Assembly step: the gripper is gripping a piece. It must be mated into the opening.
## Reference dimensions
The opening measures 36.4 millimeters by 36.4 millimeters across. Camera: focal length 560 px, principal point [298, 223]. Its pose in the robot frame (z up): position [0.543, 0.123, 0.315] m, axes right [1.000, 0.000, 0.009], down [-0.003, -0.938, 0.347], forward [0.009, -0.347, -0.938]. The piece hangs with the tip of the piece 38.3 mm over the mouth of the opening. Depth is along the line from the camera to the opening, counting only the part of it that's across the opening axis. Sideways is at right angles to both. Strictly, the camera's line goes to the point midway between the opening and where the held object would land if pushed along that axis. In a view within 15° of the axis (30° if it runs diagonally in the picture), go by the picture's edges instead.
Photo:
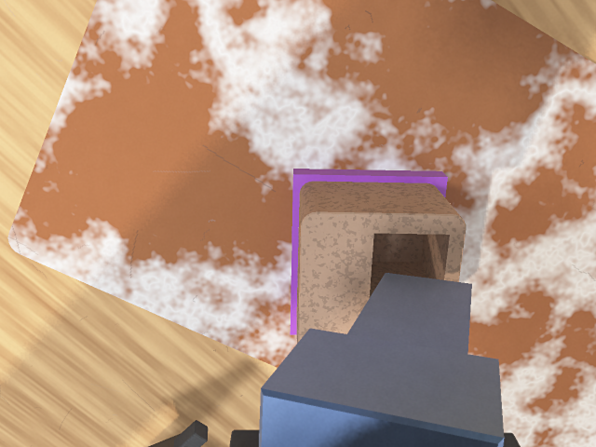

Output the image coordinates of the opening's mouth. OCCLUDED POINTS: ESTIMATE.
[408, 268]
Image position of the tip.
[424, 318]
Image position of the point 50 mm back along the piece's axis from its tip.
[410, 366]
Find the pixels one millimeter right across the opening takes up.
2.1
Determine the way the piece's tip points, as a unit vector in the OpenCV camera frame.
[0.31, -0.18, 0.94]
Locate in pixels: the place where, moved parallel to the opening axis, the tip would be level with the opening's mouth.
[406, 278]
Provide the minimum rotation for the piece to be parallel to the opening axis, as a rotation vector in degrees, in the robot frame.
[9, 19, 0]
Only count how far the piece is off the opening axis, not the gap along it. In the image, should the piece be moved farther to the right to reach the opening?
Yes
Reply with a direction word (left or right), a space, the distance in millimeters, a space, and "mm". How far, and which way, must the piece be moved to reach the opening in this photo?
right 3 mm
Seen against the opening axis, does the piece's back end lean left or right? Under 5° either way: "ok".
Left
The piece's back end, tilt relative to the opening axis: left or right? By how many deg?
Left, 13°
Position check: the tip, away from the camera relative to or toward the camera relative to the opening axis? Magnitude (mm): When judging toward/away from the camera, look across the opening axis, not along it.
Away, 5 mm
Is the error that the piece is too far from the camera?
Yes
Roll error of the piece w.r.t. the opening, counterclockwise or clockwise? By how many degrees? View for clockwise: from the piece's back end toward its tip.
0°
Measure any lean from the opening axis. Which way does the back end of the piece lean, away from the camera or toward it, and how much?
Toward the camera, 17 degrees.
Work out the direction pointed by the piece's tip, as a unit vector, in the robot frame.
[0.32, -0.16, -0.94]
